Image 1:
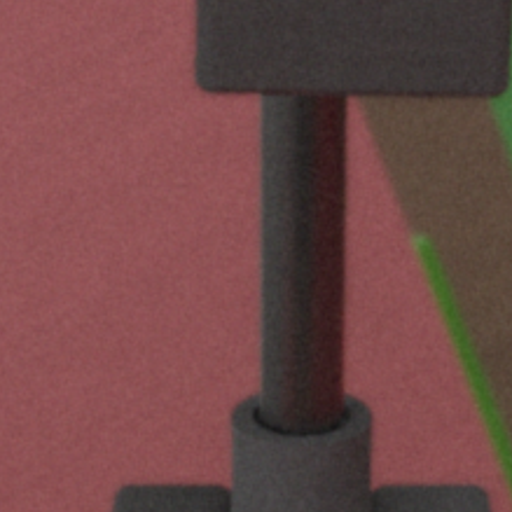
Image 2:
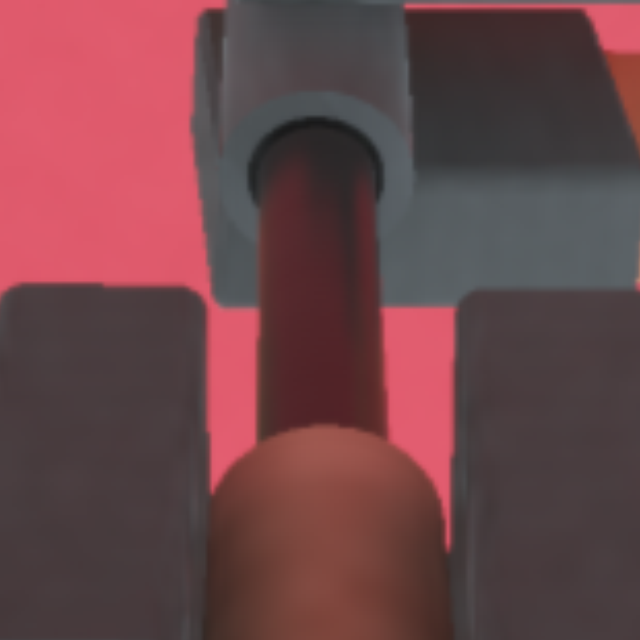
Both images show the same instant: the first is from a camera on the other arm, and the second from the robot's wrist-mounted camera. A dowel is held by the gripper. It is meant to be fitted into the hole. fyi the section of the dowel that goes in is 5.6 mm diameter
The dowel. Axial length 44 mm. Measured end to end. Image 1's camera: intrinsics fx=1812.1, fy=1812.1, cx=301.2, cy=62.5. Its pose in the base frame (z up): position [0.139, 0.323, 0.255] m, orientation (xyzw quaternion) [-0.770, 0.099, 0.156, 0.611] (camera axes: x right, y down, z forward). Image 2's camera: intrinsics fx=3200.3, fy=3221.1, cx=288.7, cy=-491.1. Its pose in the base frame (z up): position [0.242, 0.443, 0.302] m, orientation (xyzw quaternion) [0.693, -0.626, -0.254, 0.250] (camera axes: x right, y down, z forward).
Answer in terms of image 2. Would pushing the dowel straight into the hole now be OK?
Yes. It's lined up and straight, so push it straight in.
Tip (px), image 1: (301, 412)
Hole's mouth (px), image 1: (301, 415)
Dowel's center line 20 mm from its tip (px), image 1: (303, 122)
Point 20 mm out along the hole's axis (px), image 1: (301, 123)
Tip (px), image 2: (316, 178)
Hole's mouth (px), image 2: (315, 176)
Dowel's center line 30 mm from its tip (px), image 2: (326, 600)
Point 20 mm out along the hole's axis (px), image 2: (317, 439)
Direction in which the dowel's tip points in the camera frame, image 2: [-0.01, -0.35, 0.94]
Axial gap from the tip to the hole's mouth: 0.2 mm
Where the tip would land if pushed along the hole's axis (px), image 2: (316, 176)
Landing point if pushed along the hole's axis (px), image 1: (301, 415)
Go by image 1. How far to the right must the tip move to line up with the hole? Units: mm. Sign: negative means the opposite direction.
0.0
